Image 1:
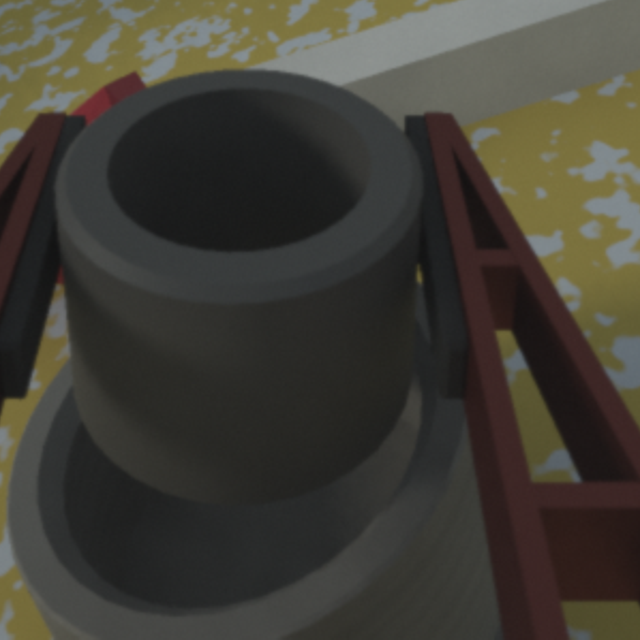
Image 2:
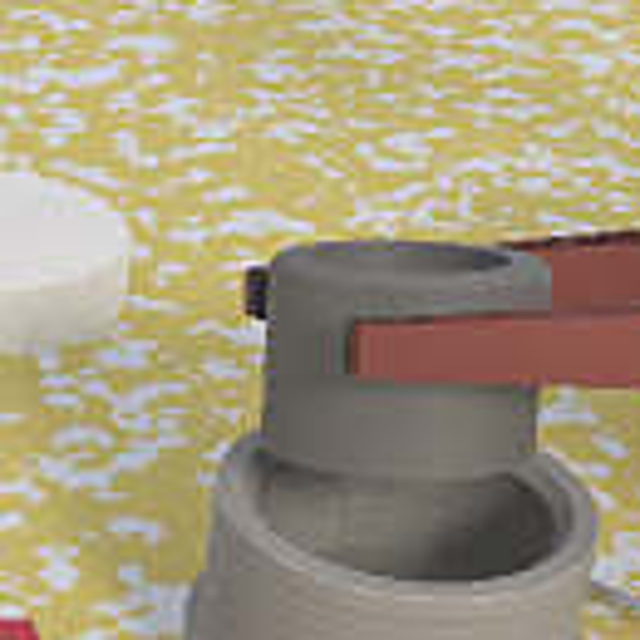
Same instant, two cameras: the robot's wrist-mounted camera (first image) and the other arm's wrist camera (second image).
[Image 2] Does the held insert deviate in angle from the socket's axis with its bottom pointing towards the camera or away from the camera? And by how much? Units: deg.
Towards, 15°
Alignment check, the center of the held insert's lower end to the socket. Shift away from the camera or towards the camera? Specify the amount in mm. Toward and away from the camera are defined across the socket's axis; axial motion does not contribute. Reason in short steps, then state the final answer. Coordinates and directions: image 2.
Image 2: bottom at [396, 446], socket at [407, 494]
Image 1: bottom at [243, 353], socket at [234, 410]
Let g be the gap along the axis, d the offset away from image 2's camera, and s the offset to the right in image 2
s ≈ -2.4 mm
In image 2 it looks 5.7 mm out along the axis: 0.87 g + 0.49 d = 5.7
In image 1 it looks 4.4 mm out along the axis: 0.72 g - 0.48 d - 0.5 s = 4.4
Solving: g = 5.6 mm, d = 1.7 mm
Answer: Towards, 1.7 mm
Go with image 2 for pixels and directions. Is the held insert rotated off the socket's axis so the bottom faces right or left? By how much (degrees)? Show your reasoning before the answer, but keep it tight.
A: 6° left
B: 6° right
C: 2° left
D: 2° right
Bottom at [396, 446]
20 mm back along its center line: [407, 288]
If it were straight, that would be at [421, 302]
The difference has a component of 16.5 px left
At about 8.24 px/mm, that's 16.5 / 8.24 = 2.0 mm
Its upper end leans asin(2.0 / 20) = 6° that way, so its bottom points right
Answer: B
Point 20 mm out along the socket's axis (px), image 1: [174, 261]
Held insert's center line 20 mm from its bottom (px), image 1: [240, 194]
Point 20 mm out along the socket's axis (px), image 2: [432, 352]
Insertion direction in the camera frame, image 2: [-0.04, 0.81, 0.58]
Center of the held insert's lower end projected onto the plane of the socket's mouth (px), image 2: [389, 484]
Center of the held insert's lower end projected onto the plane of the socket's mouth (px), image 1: [258, 393]
